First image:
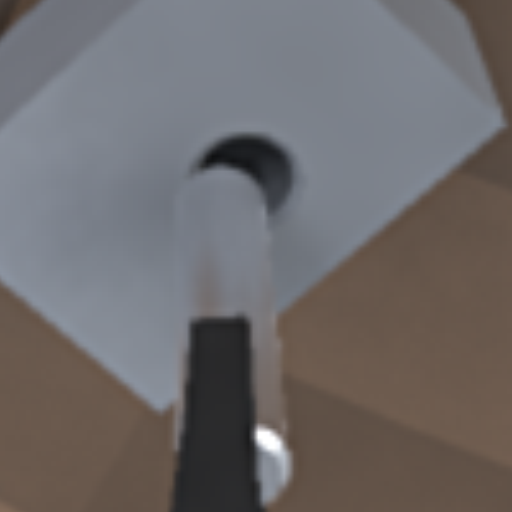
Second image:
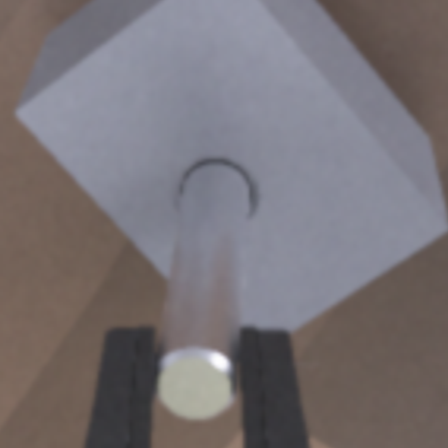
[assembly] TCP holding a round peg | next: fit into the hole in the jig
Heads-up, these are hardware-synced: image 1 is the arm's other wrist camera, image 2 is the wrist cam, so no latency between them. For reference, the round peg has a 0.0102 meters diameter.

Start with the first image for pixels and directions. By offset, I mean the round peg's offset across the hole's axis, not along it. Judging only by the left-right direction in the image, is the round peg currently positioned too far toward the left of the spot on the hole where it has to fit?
Yes

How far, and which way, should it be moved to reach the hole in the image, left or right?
3.1 mm right
